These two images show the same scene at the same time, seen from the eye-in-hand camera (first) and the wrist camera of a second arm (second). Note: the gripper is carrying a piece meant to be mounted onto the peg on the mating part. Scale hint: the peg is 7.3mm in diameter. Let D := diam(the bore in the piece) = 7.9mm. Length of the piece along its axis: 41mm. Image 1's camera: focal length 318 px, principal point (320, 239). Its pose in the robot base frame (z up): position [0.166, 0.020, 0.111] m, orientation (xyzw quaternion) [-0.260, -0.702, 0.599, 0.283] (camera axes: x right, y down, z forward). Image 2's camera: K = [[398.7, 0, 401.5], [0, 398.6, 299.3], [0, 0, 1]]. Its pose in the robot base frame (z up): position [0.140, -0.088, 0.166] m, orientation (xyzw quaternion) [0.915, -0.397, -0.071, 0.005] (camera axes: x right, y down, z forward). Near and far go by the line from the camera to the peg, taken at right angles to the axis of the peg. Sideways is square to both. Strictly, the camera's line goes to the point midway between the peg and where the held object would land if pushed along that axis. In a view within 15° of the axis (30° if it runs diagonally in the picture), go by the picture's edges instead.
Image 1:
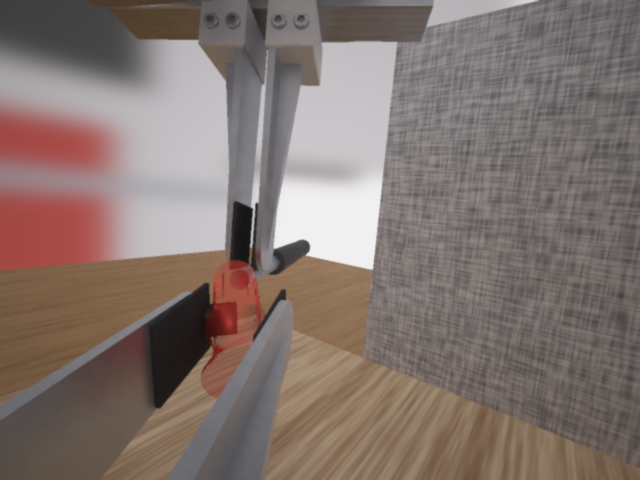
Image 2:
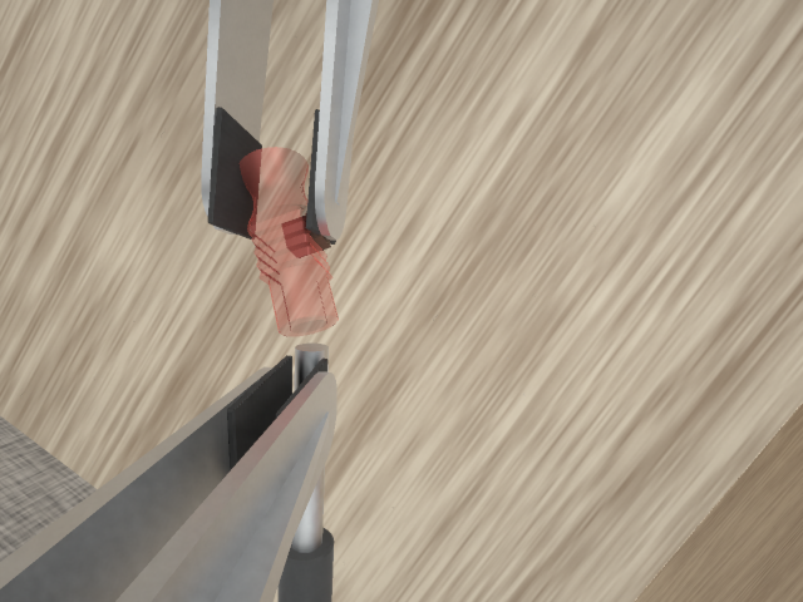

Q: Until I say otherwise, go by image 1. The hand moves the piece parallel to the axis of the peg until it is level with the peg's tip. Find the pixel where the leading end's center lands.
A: (239, 273)
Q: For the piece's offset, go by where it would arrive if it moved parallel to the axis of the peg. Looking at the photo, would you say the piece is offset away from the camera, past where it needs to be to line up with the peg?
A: No
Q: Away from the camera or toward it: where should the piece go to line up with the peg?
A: Away from it
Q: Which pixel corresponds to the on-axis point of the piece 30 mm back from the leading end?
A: (238, 340)
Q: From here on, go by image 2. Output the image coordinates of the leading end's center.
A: (309, 326)
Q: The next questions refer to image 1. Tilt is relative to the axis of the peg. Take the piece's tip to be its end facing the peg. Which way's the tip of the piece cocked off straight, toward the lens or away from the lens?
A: Away
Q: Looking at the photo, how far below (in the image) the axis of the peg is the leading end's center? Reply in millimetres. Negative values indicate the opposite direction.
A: -1.8
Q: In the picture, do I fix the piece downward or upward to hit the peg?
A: Fix it downward in the picture.
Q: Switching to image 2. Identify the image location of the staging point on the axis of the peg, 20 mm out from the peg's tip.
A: (314, 257)
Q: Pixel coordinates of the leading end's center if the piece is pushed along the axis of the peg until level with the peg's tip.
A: (308, 349)
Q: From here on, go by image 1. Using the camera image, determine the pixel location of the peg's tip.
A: (239, 279)
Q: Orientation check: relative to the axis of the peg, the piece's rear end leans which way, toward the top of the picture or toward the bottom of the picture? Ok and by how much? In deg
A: Down, 31°
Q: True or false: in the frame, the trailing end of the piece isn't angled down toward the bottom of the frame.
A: False
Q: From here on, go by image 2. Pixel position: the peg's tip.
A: (312, 347)
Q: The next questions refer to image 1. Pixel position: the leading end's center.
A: (234, 276)
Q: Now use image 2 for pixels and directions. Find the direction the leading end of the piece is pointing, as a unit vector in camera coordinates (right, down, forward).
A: [0.28, 0.91, -0.30]
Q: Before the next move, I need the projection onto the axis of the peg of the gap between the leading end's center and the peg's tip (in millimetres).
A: 5.1 mm
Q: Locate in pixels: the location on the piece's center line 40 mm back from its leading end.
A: (274, 175)
